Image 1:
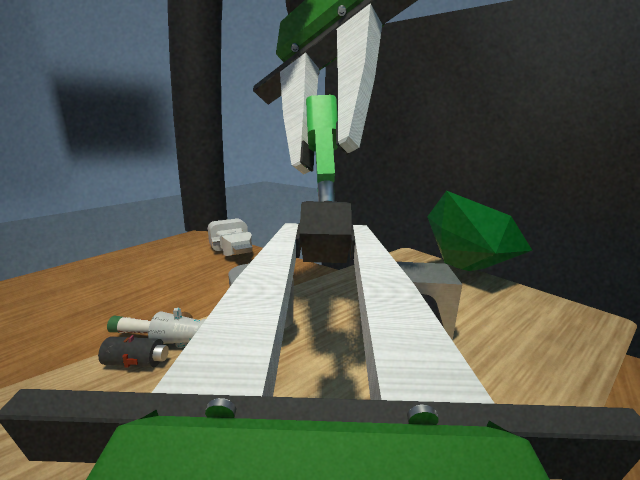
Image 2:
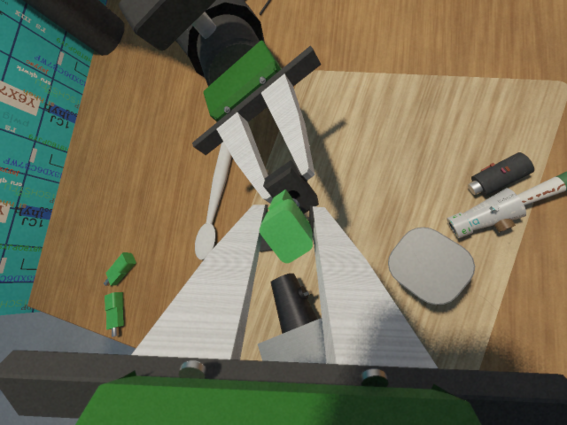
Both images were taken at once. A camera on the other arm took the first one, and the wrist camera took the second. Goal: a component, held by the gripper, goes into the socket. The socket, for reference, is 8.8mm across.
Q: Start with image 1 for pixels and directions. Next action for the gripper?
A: Tilt the component's back end 5 deg to the right and 11 deg further from the camera, pivoting on its tip. Shift the component 1.0 mm to the left and 0.9 mm nearer to the camera. Then slide it straight in.
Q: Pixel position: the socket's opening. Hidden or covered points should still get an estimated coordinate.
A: (324, 217)
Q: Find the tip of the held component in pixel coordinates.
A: (327, 203)
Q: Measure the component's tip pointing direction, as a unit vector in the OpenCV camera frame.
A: [0.05, 0.96, -0.27]
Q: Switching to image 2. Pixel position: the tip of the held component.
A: (292, 205)
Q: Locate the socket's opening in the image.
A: (292, 197)
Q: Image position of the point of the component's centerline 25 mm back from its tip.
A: (289, 217)
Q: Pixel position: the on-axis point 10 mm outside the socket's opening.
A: (292, 204)
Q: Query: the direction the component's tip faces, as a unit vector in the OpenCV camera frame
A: [0.08, -0.26, 0.96]
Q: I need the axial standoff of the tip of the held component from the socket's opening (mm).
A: 7.9
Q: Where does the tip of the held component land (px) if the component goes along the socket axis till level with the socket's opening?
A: (292, 199)
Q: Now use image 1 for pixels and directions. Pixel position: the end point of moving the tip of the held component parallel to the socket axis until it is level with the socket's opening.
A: (326, 218)
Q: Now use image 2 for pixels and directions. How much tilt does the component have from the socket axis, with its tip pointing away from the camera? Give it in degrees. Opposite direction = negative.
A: 11
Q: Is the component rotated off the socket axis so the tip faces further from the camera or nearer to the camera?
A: further
